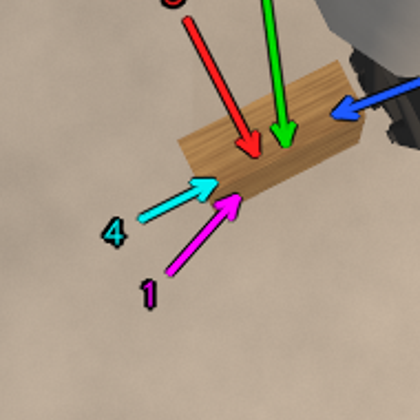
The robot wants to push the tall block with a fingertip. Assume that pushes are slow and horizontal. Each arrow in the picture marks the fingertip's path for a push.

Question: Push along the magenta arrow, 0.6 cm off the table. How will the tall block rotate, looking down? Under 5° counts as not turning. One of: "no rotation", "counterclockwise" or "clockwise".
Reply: no rotation
